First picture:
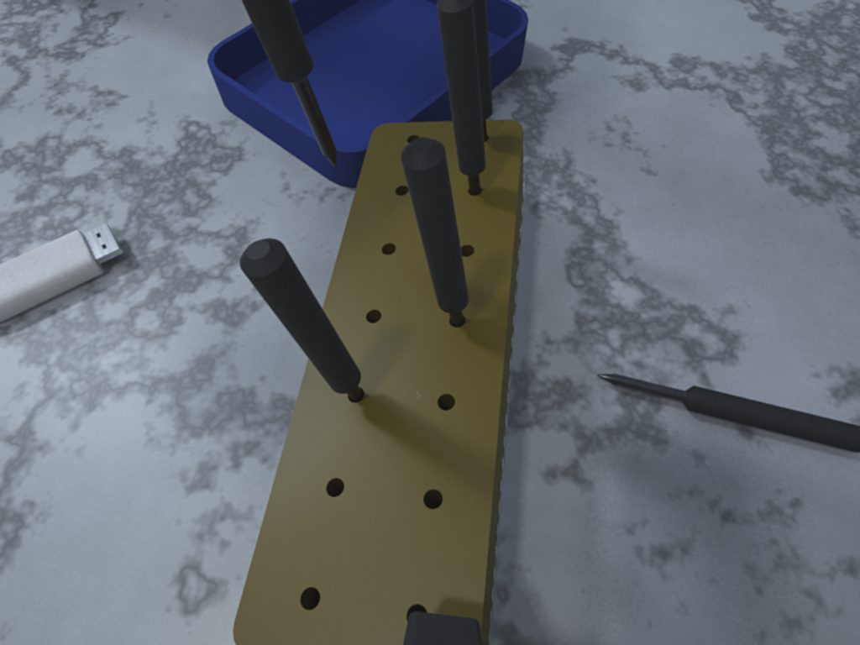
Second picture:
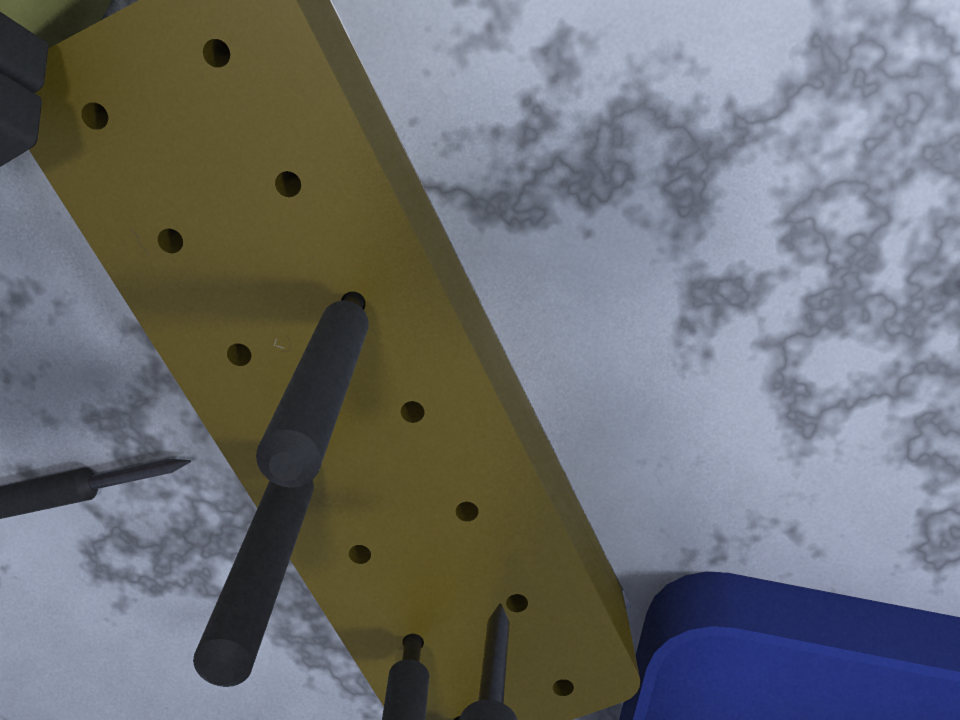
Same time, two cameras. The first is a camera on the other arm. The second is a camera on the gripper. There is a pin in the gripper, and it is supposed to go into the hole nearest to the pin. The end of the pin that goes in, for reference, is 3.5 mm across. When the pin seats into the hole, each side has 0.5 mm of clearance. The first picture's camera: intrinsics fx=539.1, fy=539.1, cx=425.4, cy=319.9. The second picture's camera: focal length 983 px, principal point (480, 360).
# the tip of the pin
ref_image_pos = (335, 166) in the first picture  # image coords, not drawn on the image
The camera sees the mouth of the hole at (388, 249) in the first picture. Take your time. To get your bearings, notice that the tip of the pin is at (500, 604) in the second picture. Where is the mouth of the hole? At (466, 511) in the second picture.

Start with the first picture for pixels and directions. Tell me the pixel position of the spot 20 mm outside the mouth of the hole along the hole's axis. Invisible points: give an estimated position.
(372, 202)
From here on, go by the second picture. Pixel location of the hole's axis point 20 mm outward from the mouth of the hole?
(463, 572)
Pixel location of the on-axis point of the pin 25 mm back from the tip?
(490, 706)
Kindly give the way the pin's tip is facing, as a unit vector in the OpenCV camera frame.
[0.07, -0.32, 0.94]
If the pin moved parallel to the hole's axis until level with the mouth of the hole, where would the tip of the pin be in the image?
(499, 501)
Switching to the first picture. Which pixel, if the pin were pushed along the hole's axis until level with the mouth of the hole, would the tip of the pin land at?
(367, 246)
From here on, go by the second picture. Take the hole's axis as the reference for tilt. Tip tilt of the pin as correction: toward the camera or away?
As correction, the tip should be tilted 4° toward the camera.
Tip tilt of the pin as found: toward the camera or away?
As found, the tip is tilted 4° away from the camera.
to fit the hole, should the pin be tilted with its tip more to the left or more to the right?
left
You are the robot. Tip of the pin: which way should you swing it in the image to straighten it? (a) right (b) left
b
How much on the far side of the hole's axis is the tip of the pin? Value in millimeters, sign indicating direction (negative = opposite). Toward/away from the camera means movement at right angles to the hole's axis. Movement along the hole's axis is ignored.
-2.4
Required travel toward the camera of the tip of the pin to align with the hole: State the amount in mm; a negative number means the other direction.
-2.4
